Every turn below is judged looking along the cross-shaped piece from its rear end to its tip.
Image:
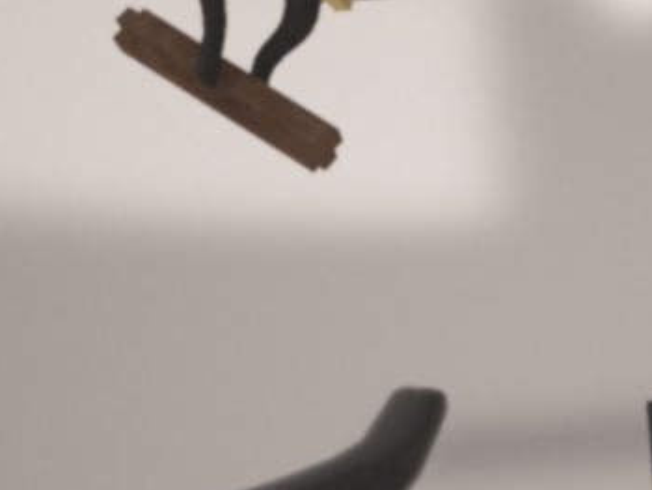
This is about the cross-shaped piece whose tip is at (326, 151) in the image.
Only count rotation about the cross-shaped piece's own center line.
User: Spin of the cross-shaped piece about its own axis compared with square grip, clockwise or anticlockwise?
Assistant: Anticlockwise
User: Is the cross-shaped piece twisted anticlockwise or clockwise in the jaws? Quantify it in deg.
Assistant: 16 deg anticlockwise
